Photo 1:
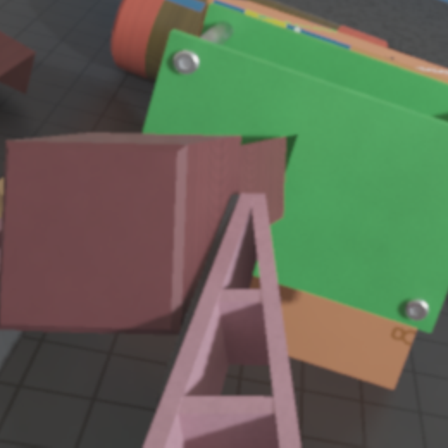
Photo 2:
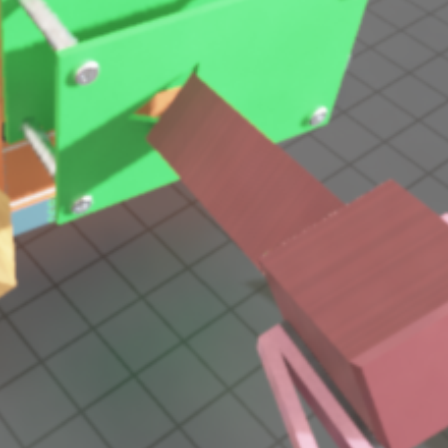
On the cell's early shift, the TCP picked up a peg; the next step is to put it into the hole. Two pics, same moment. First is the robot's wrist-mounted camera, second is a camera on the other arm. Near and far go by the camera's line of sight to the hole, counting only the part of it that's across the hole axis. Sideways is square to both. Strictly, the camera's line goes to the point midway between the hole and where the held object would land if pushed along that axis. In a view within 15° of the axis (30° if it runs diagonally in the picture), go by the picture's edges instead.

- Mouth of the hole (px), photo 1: (261, 164)
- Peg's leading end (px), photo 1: (262, 176)
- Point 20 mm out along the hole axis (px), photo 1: (239, 201)
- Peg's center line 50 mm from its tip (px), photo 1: (185, 203)
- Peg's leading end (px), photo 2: (185, 114)
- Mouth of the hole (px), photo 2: (172, 102)
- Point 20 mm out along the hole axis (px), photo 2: (221, 160)
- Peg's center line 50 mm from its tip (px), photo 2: (307, 235)
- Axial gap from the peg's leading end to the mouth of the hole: 3.8 mm
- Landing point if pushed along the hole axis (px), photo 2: (176, 104)
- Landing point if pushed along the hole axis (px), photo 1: (265, 169)

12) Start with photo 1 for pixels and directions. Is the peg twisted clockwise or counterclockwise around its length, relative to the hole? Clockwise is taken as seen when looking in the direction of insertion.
Counterclockwise

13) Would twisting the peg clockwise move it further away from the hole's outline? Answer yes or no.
No

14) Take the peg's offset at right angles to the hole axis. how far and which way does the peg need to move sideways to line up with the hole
1.4 mm left

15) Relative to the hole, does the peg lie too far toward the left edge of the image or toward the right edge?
It lies too far toward the right edge.

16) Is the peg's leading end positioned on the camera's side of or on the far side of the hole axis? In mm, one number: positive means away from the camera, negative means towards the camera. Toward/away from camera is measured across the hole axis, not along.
+0.6

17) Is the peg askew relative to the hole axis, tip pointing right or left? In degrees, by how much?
Right, 10°

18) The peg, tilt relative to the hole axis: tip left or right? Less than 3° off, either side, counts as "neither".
Right

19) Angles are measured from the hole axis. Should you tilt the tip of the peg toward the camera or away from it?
toward

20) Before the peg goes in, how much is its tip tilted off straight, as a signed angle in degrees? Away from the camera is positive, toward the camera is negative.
+15°

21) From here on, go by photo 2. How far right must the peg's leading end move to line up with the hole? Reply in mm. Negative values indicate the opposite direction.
-0.6

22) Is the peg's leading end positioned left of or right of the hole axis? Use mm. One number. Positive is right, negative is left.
+0.6
